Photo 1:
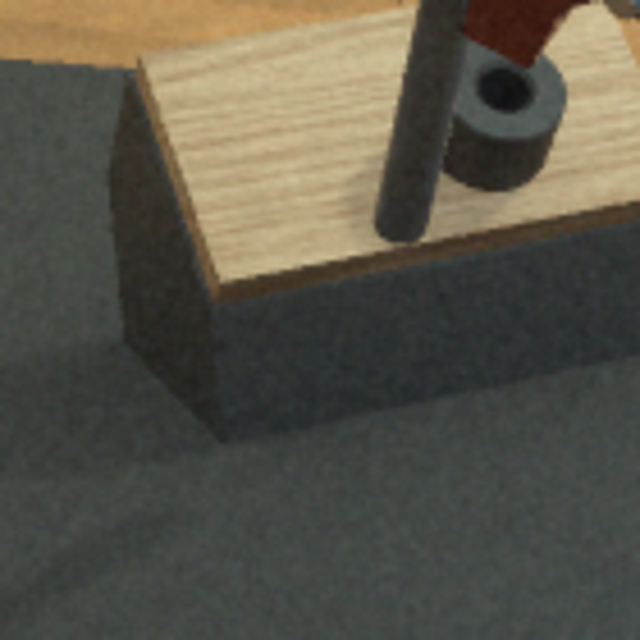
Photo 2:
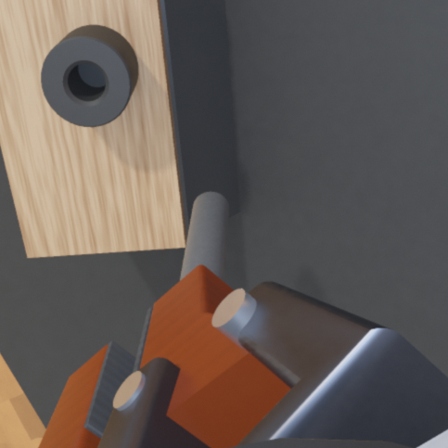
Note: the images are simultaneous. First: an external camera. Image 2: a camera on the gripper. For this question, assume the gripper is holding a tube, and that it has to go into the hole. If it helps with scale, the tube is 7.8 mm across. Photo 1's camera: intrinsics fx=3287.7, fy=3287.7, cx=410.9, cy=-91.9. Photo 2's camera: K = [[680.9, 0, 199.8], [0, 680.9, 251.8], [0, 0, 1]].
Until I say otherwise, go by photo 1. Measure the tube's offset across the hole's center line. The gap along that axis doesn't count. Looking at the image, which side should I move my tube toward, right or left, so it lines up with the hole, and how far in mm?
Right, 8.1 mm

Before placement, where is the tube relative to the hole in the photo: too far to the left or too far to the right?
It's too far to the left.

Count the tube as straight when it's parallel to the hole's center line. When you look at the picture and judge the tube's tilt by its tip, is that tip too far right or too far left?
The tip is too far right.

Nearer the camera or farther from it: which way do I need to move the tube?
Farther from it.

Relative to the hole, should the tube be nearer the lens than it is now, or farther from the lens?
Farther
